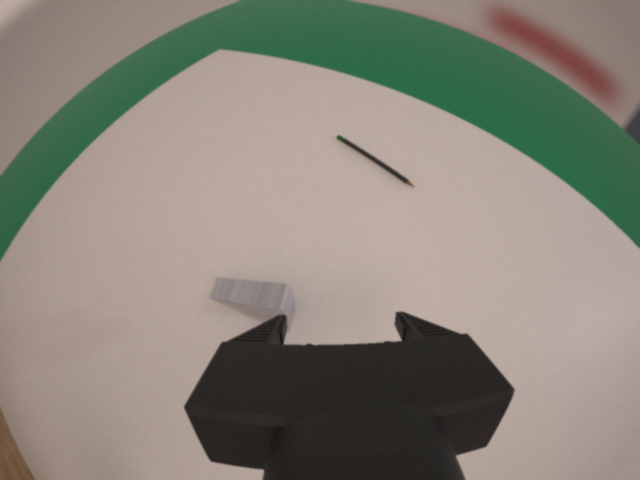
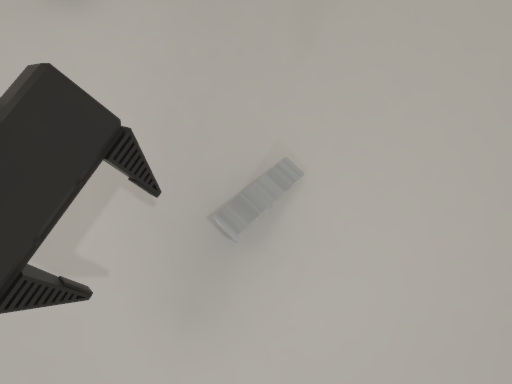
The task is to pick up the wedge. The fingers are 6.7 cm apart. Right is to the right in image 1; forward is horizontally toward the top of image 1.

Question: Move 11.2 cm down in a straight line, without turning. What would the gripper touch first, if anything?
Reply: Nothing
